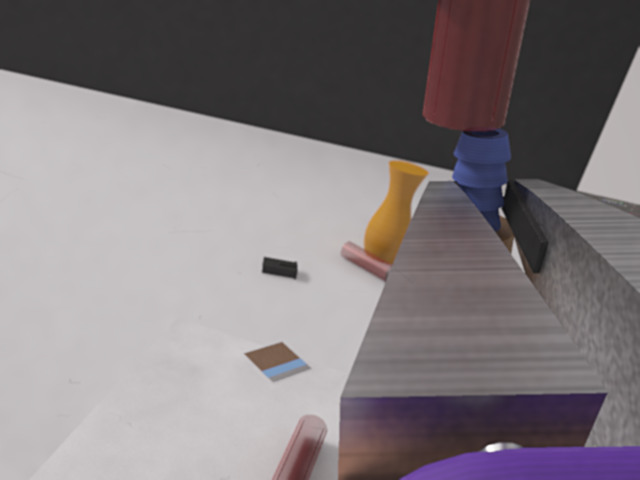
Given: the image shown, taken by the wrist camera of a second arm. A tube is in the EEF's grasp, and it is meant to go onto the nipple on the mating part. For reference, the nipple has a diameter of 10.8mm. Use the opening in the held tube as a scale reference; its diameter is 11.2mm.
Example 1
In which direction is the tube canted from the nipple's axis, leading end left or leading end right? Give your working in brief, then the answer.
Leading end at (462, 119)
10 mm back along its center line: (472, 66)
If it were straight, that would be at (468, 65)
The difference has a component of 3.7 px right
At about 5.61 px/mm, that's 3.7 / 5.61 = 0.7 mm
Its back end leans asin(0.7 / 10) = 4° that way, so its leading end points left
Answer: left
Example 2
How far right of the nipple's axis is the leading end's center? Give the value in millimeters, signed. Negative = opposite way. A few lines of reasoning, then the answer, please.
Leading end at (462, 119), nipple at (484, 132)
Gap along the axis ≈ 2.4 mm
Pushed straight on, it lands at (461, 131)
Its miss has a component of 23.2 px left
Scale that way ≈ 5.36 px/mm
Offset = 23.2 / 5.36 = 4.3 mm
Answer: -4.3
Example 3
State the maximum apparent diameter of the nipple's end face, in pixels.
45 px
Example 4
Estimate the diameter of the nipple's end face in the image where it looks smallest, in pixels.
12 px
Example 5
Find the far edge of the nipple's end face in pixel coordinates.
(485, 126)
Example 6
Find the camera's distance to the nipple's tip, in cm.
11.9 cm
